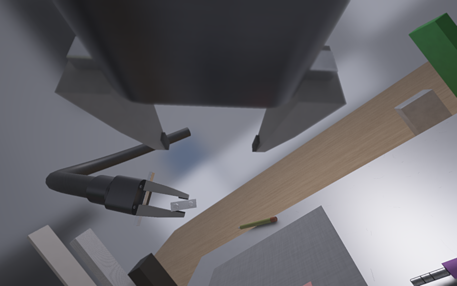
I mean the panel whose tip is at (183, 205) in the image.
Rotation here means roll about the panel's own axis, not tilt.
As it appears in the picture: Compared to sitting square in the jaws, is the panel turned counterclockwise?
yes
